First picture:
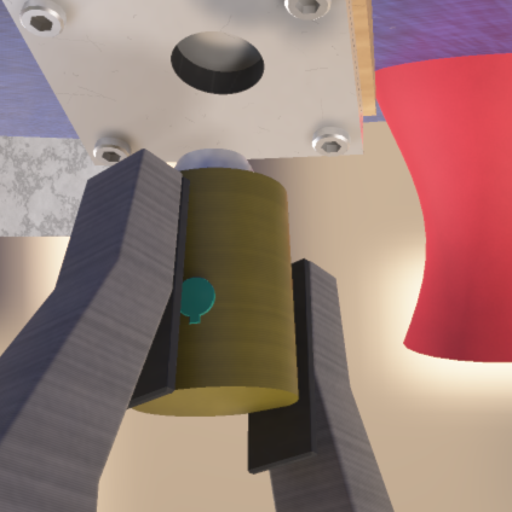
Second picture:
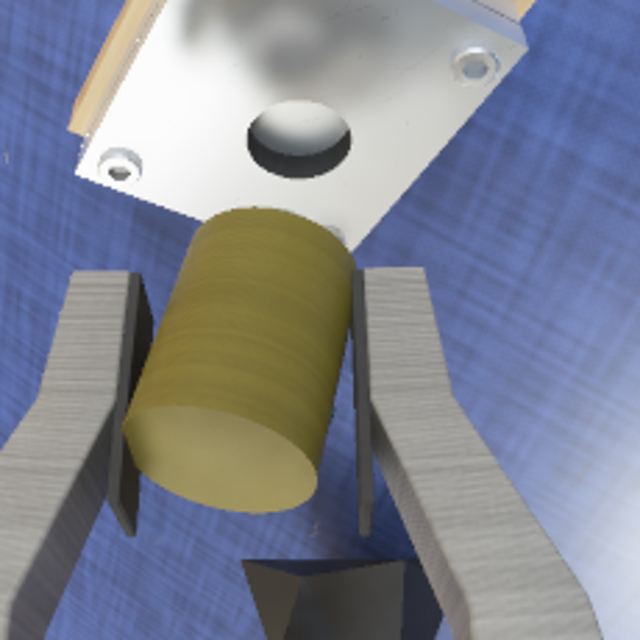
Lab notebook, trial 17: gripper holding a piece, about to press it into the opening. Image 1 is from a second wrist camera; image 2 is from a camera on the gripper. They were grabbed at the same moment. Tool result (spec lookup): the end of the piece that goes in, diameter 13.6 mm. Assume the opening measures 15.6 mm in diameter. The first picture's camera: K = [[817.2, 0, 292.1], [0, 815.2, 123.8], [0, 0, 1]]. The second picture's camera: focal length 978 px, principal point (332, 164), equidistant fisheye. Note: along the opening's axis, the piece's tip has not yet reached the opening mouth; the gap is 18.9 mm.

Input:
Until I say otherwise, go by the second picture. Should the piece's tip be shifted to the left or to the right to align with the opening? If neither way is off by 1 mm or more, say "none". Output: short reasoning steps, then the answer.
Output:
Tip at (283, 236), opening at (298, 141)
Gap along the axis ≈ 18.9 mm
Pushed straight in, it lands at (284, 140)
Its miss has a component of 14.1 px to the left
Scale that way ≈ 6.83 px/mm
Offset = 14.1 / 6.83 = 2.1 mm
=> right
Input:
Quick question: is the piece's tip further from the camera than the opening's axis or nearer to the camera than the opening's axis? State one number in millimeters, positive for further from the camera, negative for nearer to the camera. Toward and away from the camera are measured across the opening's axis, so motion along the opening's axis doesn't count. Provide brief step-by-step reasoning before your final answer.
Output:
The second picture: tip at (283, 236), opening at (298, 141)
The first picture: tip at (212, 163), opening at (217, 64)
Let g be the gap along the axis, d the offset away from the second picture's camera, and s the offset to the right in the second picture
s ≈ -2.1 mm
In the second picture it looks 12.6 mm out along the axis: 0.67 g + 0.74 d + 0.01 s = 12.6
In the first picture it looks 15.2 mm out along the axis: 0.75 g - 0.47 d - 0.47 s = 15.2
Solving: g = 18.9 mm, d = -0.1 mm
=> -0.1
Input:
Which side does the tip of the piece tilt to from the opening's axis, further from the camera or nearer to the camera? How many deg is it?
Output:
further, 1 deg
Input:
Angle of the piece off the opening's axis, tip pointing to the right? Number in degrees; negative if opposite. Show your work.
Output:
Tip at (283, 236)
30 mm back along its center line: (228, 424)
If it were straight, that would be at (280, 432)
The difference has a component of 52.4 px to the left
At about 8.85 px/mm, that's 52.4 / 8.85 = 5.9 mm
Its back end leans asin(5.9 / 30) = 11° that way, so its tip points to the right
=> 11
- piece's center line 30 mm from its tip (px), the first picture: (214, 362)
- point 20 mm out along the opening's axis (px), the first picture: (204, 162)
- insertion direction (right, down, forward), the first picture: [0.05, -0.79, 0.62]
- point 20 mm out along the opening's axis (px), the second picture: (298, 243)
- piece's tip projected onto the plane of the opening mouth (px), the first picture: (224, 71)
